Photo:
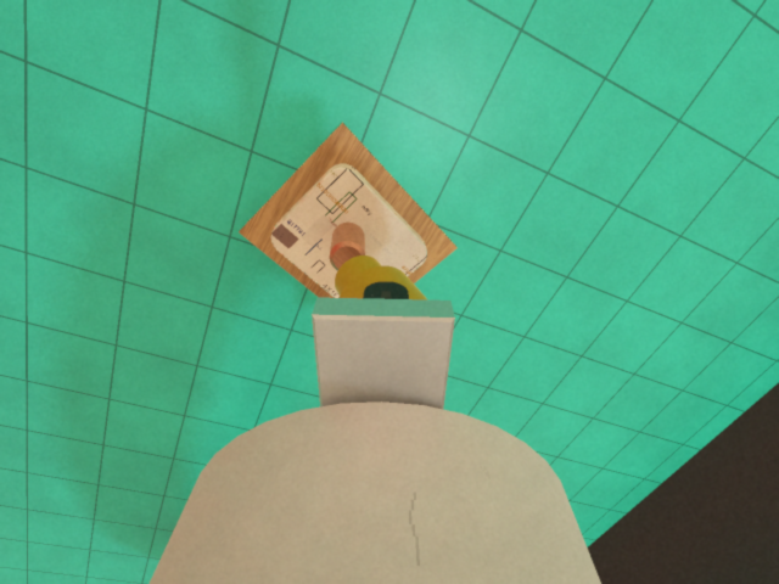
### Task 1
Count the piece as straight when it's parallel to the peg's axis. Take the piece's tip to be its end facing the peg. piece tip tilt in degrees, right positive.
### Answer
-22
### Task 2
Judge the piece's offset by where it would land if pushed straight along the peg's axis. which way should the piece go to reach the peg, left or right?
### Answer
left
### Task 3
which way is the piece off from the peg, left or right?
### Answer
right
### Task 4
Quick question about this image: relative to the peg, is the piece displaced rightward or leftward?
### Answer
It's displaced rightward.
